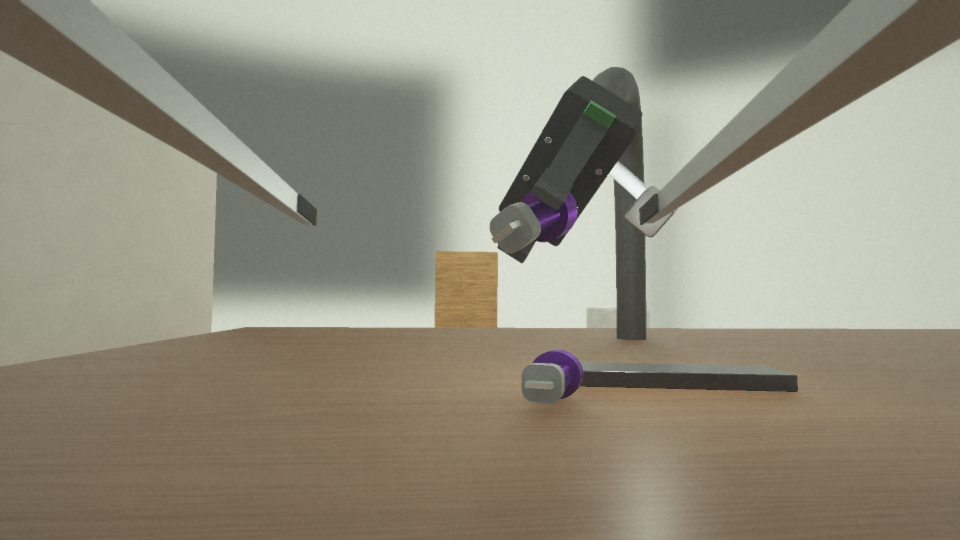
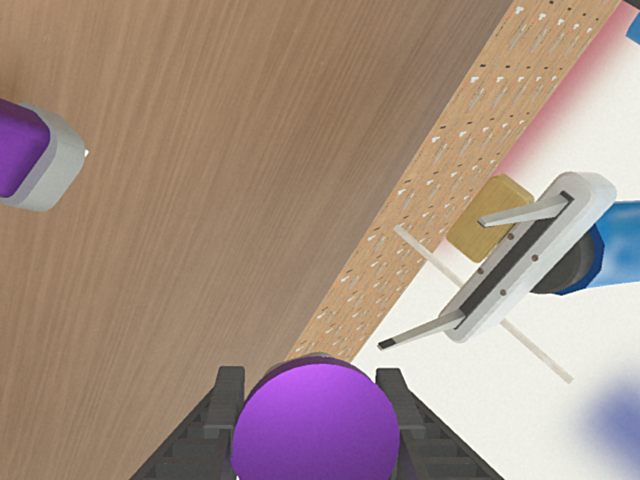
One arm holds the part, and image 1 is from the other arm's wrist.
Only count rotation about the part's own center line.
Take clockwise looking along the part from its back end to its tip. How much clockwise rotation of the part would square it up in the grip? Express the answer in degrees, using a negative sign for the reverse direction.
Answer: 18

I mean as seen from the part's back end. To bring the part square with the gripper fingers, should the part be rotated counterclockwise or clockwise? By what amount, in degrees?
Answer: Clockwise, 18°

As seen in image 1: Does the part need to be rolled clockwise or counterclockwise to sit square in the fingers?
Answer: Counterclockwise

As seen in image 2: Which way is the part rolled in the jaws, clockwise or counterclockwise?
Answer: Counterclockwise

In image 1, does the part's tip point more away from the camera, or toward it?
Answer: Toward
